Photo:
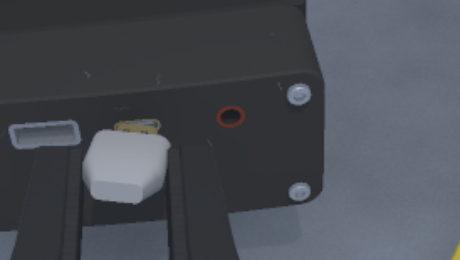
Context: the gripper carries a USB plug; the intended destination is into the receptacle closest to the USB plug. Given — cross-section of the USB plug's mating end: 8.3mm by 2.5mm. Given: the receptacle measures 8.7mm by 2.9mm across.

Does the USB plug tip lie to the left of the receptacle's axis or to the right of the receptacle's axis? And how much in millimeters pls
0 mm
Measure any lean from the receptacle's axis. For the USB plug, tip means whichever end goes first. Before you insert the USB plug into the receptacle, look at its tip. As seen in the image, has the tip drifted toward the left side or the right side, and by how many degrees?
The right side, 9 degrees
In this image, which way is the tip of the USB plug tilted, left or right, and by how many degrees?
Right, 9 degrees
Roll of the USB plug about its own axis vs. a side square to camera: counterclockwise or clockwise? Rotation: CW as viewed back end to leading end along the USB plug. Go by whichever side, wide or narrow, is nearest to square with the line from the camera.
counterclockwise
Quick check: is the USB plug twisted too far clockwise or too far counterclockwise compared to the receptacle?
clockwise
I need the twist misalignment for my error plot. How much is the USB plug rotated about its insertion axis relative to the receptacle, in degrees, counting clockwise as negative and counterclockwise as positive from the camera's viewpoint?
-7°
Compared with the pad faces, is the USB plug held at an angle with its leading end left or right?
right
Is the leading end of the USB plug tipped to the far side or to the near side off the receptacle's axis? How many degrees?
far side, 15°
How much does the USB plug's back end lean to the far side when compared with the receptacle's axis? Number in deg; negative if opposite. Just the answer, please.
-15
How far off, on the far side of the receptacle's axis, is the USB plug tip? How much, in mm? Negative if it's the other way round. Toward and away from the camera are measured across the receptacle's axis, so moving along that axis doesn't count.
0
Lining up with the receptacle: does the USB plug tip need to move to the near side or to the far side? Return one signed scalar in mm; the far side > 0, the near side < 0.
0
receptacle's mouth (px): (137, 126)
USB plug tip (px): (137, 129)
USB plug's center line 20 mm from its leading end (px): (120, 179)
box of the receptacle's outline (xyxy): [115, 120, 158, 133]
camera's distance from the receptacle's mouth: 17.6 cm
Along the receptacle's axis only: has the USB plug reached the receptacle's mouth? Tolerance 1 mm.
yes
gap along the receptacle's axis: 1 mm
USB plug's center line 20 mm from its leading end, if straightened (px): (139, 201)
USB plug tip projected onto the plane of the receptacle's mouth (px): (137, 126)
